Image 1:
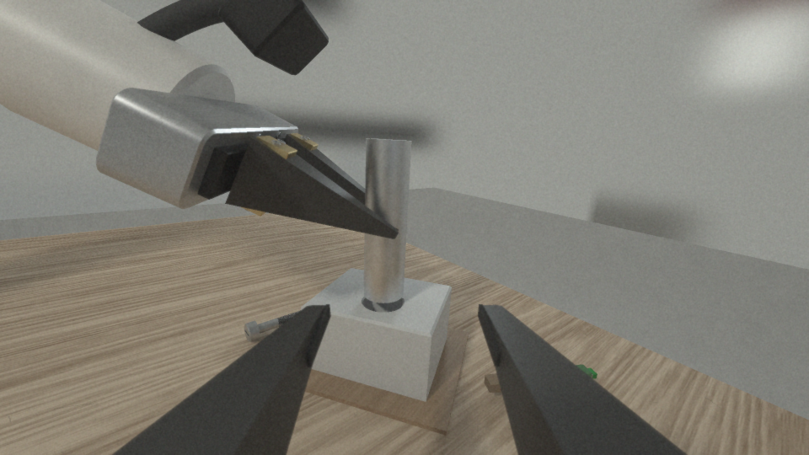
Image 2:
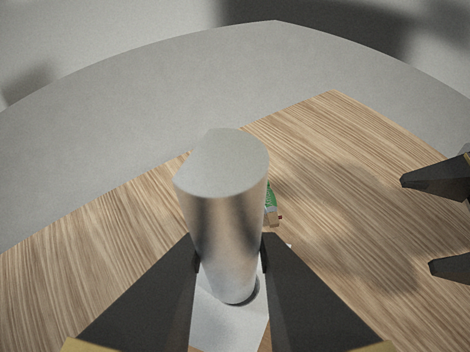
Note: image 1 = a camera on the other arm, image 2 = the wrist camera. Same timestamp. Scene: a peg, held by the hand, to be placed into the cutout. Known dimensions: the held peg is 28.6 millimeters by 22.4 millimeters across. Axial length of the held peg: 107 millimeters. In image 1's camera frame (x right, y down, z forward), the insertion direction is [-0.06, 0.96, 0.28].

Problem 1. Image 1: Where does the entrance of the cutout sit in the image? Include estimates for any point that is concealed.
(383, 300)
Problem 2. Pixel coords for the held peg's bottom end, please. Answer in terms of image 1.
(383, 293)
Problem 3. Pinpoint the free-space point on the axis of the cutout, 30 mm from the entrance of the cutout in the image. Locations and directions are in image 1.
(384, 262)
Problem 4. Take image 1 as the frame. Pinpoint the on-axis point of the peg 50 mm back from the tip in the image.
(385, 226)
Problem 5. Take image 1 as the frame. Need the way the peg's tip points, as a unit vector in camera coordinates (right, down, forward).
[-0.05, 0.96, 0.28]
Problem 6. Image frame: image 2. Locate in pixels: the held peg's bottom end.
(232, 282)
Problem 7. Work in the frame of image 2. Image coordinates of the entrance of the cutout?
(236, 285)
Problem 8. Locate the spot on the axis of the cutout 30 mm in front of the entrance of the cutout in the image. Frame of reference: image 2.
(235, 268)
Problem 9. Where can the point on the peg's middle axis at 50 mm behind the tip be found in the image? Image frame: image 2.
(228, 249)
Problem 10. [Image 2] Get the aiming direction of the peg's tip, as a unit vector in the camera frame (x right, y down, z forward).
[0.03, 0.69, 0.72]
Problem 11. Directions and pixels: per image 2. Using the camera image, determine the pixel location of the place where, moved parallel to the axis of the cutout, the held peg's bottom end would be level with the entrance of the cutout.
(232, 285)
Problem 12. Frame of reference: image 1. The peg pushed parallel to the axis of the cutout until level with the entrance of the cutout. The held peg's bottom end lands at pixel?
(383, 299)
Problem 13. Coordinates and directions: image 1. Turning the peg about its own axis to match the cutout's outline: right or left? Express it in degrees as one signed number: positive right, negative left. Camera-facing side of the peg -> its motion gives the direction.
0
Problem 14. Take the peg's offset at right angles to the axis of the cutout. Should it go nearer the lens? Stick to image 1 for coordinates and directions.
Yes
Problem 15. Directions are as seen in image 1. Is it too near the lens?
No
